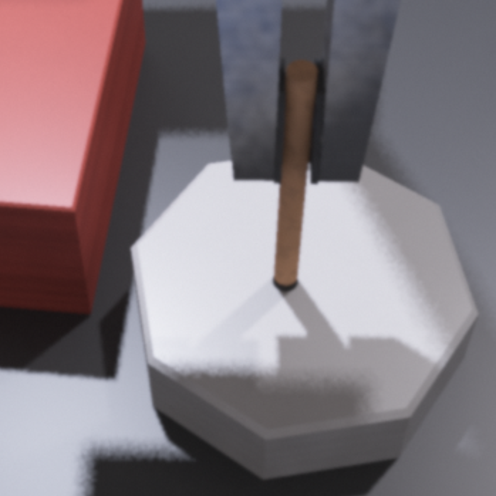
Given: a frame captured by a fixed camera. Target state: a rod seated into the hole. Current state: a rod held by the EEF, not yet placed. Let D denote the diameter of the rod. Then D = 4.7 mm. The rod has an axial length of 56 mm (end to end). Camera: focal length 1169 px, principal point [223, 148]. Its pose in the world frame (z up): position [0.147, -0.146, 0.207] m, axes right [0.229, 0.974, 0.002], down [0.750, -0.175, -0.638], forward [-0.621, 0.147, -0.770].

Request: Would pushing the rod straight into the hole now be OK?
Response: Yes. It's lined up and straight, so push it straight in.

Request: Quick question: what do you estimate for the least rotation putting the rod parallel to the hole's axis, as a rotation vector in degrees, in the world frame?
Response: [0, 0, 0]

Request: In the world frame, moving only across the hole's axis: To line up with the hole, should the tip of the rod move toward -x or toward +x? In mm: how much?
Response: 0 mm

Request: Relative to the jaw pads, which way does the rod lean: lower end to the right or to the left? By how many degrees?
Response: 0 degrees

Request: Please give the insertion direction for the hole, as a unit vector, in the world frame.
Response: [0.00, 0.00, -1.00]

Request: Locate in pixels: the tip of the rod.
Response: [285, 274]

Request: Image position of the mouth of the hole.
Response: [285, 280]

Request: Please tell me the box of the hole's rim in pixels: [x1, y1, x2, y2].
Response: [272, 269, 298, 292]

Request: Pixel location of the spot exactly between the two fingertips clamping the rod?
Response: [295, 166]

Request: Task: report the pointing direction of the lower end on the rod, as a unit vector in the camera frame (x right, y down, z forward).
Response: [0.00, 0.64, 0.77]

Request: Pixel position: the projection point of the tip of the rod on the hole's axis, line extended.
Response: [285, 274]

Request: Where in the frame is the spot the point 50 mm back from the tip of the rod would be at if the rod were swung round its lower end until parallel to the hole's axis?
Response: [299, 98]
